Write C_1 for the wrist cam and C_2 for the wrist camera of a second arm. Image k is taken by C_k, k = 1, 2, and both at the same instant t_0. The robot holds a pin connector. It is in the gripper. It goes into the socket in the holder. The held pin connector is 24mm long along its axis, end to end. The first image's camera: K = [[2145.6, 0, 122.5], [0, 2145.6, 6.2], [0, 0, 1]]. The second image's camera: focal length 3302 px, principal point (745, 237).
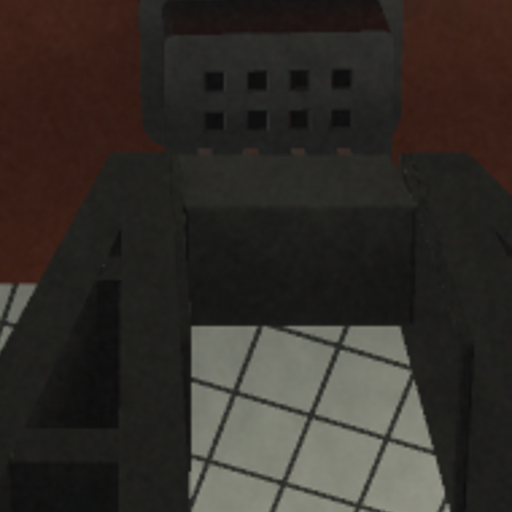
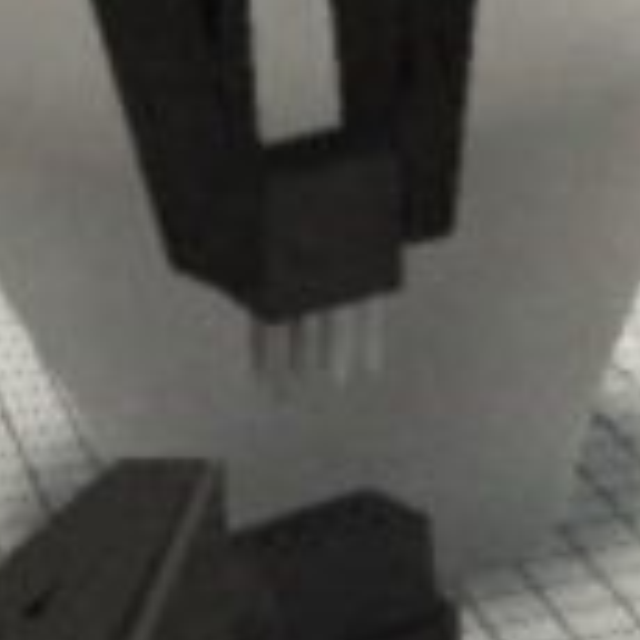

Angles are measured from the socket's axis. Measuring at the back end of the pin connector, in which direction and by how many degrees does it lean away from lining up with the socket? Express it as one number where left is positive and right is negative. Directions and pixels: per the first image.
-2°

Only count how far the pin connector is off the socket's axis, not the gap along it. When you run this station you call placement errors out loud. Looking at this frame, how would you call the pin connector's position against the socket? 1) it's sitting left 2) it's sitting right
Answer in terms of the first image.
1

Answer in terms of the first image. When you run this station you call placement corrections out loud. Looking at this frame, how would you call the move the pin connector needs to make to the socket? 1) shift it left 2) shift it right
2

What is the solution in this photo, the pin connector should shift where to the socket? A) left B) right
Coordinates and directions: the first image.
B

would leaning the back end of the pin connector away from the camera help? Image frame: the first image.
yes

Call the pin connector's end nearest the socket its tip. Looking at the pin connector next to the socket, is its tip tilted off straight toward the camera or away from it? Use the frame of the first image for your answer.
Its tip is tilted off away from the camera.

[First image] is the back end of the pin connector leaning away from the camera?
no
